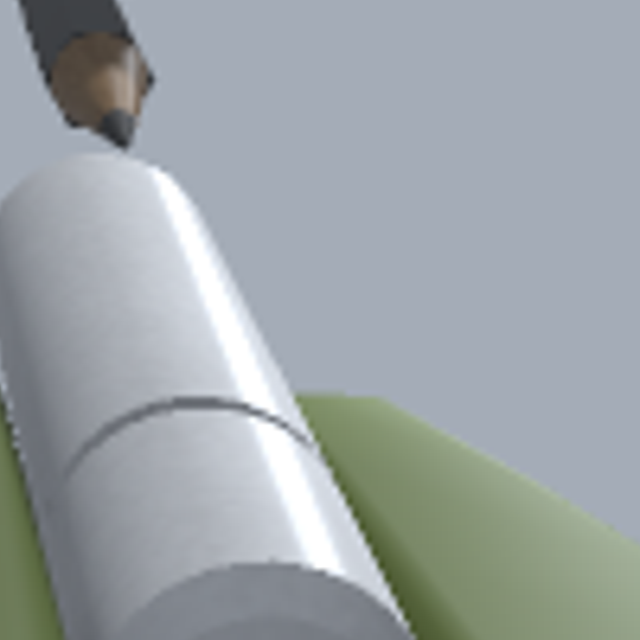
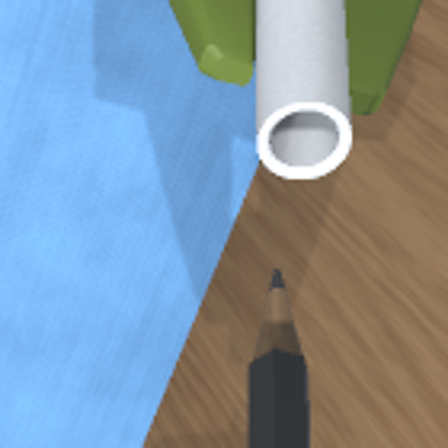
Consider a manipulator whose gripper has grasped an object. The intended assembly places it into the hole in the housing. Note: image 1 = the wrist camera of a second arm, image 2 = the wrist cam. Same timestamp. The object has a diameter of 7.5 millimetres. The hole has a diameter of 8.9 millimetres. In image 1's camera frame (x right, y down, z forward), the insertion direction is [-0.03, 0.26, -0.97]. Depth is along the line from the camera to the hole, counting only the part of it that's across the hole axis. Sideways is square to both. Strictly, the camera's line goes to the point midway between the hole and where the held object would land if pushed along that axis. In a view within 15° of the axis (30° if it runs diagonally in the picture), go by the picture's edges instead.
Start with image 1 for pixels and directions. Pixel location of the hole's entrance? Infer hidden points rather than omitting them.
(95, 264)
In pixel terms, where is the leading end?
(124, 143)
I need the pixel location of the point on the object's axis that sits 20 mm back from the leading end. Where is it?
(94, 68)
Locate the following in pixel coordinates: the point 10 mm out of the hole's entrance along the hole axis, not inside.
(78, 214)
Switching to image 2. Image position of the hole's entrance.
(304, 141)
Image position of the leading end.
(277, 270)
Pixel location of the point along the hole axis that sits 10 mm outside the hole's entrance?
(305, 194)
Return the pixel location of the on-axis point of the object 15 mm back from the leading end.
(278, 361)
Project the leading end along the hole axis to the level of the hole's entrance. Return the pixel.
(274, 130)
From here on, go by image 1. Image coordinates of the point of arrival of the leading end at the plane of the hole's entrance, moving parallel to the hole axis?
(176, 259)
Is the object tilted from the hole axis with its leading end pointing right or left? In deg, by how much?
1° left
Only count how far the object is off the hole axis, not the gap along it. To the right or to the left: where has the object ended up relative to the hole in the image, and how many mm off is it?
To the right, 4.0 mm
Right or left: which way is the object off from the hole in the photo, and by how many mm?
Right, 4.0 mm
